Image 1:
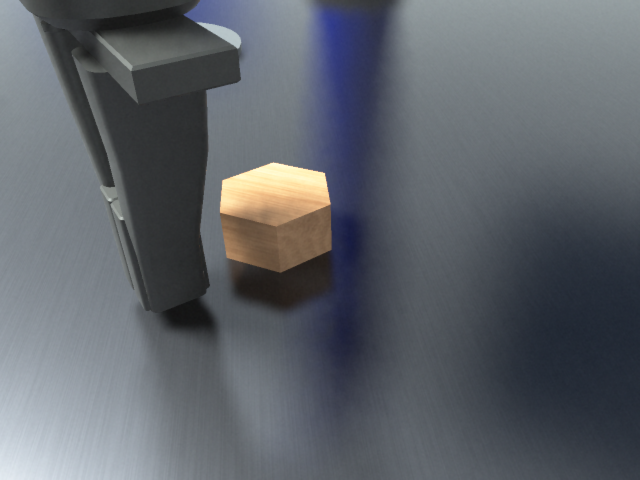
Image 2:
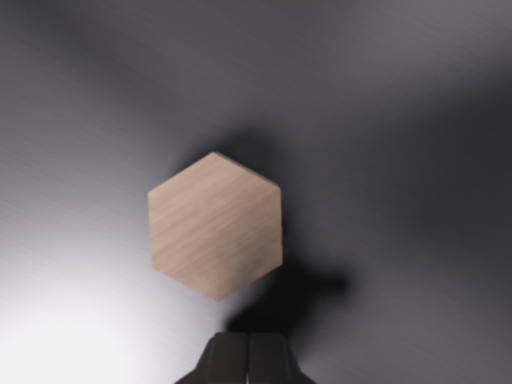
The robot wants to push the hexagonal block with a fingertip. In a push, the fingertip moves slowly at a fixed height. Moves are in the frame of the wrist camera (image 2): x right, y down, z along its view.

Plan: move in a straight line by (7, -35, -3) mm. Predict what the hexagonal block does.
It slides, and turns counterclockwise by about 20° (seen from above).
